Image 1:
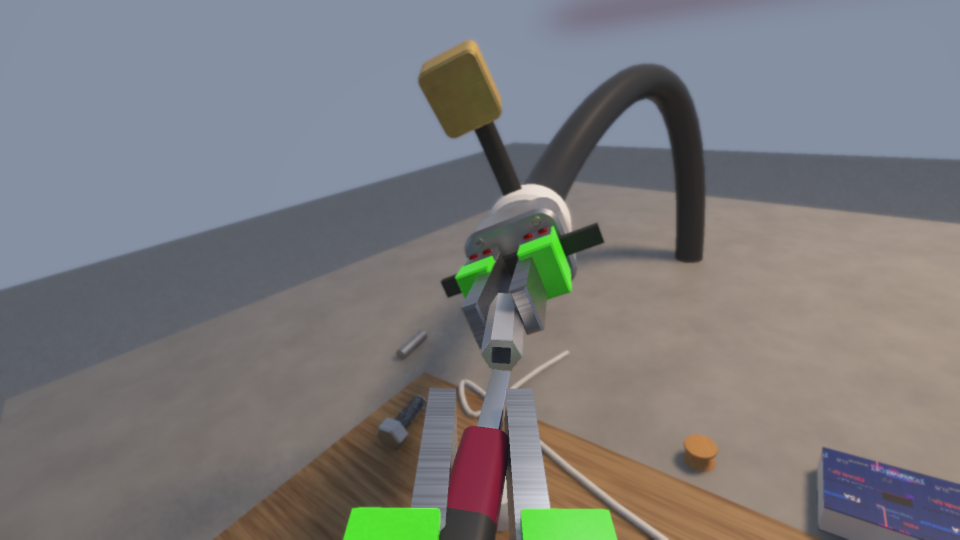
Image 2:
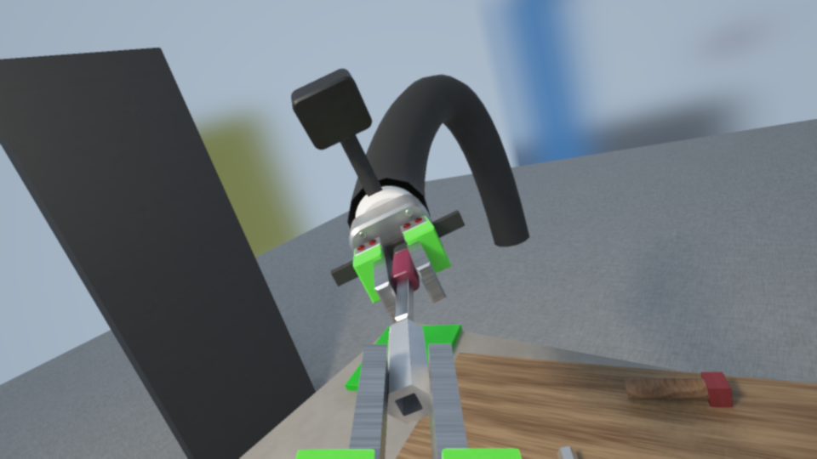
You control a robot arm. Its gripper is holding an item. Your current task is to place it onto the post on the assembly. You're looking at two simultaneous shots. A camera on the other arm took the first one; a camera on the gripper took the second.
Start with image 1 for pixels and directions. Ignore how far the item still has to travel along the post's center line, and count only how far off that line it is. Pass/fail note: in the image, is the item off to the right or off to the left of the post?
Off to the left

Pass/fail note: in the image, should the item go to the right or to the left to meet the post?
To the right

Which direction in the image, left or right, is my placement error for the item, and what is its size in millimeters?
Left, 1.9 mm

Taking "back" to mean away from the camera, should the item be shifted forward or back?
back

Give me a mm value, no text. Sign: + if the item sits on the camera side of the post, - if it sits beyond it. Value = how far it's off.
1.5

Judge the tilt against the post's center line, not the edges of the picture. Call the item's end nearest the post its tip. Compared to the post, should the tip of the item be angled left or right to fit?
Left.

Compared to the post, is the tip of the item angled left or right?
Right.

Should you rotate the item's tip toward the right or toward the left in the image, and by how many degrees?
Toward the left, 4°

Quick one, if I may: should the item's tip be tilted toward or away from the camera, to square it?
Toward

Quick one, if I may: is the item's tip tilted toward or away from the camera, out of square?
Away

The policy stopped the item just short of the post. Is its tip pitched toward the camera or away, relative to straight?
Its tip is pitched away from the camera.
